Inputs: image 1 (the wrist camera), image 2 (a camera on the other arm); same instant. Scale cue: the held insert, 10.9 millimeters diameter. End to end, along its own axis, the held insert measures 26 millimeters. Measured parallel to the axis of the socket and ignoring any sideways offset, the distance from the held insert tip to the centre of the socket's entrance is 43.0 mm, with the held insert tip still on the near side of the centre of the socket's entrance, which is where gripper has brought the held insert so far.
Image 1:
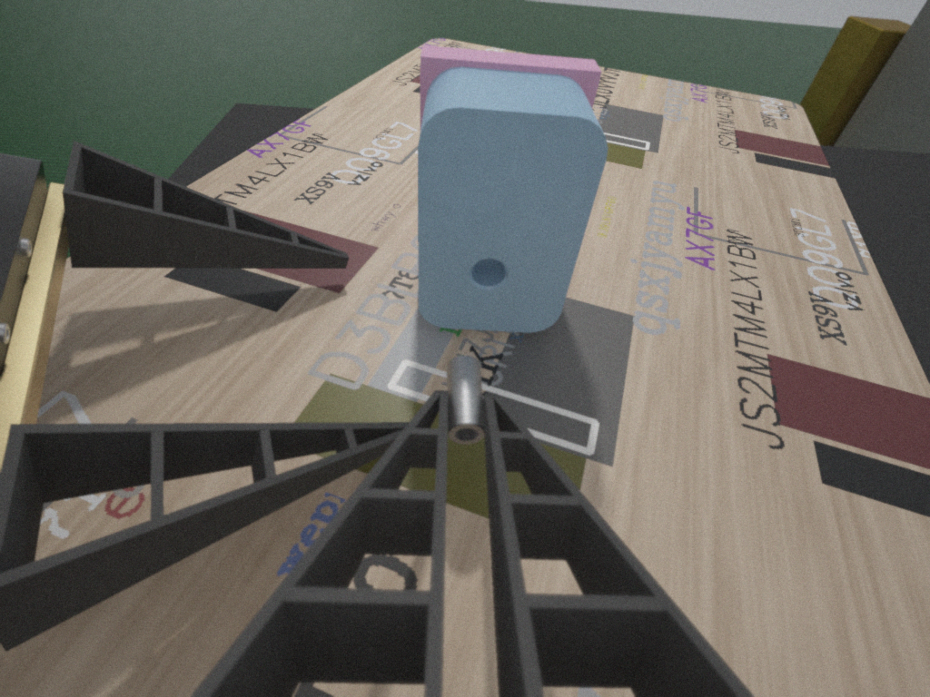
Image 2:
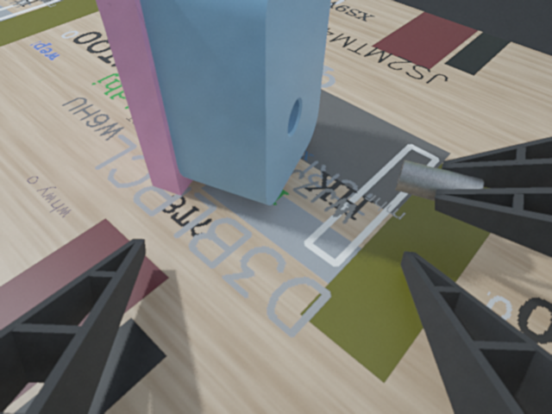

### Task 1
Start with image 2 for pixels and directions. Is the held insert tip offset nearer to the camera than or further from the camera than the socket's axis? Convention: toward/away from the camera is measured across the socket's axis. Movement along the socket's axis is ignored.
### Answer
nearer
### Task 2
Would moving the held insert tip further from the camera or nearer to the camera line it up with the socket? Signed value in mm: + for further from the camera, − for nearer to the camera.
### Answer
3.5
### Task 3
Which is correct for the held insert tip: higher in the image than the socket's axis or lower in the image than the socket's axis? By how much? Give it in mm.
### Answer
lower, 9.8 mm
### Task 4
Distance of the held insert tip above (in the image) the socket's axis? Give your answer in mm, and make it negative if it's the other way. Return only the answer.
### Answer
-9.8
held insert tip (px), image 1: (463, 366)
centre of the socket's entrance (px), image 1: (488, 274)
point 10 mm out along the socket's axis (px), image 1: (489, 291)
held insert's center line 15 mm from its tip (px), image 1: (465, 404)
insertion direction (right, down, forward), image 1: [0.00, -0.72, 0.69]
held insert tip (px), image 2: (399, 175)
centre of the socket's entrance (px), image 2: (295, 117)
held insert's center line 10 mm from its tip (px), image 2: (429, 182)
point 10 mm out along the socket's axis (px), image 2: (320, 124)
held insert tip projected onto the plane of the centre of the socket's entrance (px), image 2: (285, 142)
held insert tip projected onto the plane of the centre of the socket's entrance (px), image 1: (464, 283)
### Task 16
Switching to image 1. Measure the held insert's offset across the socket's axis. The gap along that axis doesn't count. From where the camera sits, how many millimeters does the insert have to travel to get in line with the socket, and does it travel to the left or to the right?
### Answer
9.4 mm, to the right
